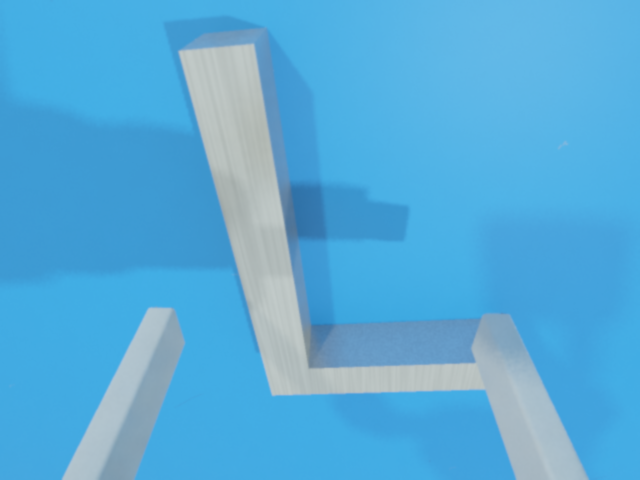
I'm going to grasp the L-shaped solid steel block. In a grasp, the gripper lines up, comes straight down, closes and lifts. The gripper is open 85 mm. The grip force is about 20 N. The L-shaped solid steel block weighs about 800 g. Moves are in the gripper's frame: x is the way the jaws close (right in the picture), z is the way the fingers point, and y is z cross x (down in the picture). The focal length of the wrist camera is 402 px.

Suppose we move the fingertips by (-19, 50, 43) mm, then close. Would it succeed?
No.

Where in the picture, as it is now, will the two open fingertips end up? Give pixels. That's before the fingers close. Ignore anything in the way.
(190, 325) and (378, 328)

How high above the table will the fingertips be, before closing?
6 mm
